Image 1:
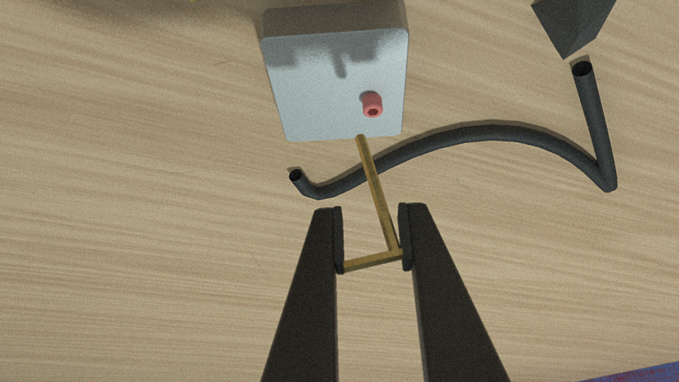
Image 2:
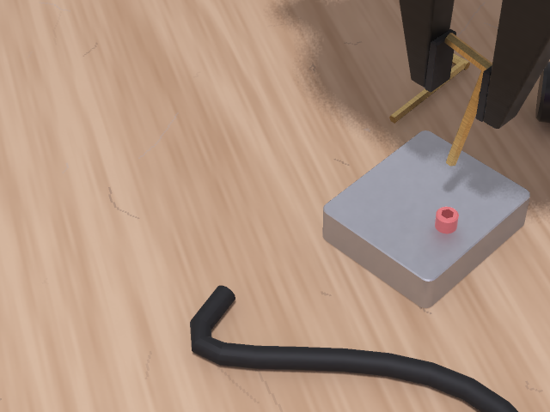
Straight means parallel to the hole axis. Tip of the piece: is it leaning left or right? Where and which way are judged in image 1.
Left.

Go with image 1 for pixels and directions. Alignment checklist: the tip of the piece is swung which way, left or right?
left

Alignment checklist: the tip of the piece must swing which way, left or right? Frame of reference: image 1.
right

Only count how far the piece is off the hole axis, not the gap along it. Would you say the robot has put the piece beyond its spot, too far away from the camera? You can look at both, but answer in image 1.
No

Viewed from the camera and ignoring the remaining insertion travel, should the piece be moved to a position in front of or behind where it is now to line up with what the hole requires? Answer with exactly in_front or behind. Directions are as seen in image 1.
behind

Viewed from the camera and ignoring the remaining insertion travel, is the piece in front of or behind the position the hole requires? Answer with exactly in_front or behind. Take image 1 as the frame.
in_front

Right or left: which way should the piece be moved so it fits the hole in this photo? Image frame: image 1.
right

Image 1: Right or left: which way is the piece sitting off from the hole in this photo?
left
